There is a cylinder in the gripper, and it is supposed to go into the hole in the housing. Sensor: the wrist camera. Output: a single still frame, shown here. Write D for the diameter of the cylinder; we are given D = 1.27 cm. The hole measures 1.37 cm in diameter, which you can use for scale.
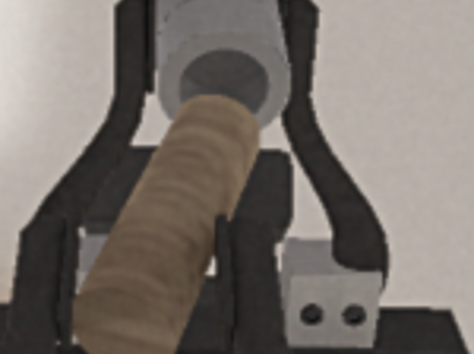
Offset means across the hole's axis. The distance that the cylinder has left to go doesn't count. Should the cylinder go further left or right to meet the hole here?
right
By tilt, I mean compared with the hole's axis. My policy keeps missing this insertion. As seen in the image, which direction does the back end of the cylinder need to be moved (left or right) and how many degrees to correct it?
Right, 18 degrees
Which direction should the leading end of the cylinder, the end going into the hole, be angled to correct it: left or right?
left
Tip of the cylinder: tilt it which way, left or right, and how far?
18° to the left
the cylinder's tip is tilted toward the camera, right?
no
